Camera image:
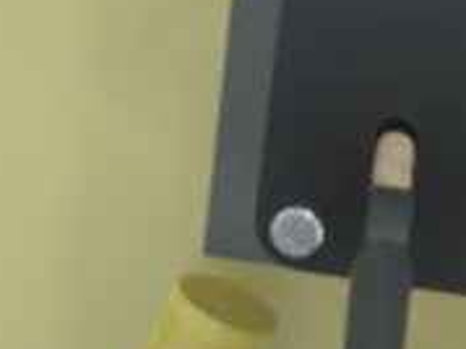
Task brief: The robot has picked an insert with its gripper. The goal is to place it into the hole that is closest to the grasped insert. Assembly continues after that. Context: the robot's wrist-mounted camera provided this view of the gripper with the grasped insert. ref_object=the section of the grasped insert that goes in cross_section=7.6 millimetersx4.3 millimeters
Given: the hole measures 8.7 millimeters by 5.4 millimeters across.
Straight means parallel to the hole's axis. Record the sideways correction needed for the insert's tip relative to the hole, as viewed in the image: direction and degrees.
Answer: Left, 2°

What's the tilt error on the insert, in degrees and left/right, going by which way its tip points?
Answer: 2° right

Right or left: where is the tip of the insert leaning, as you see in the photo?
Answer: right

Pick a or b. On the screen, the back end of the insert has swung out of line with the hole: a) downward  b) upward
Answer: a

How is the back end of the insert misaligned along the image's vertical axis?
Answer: Tilted down
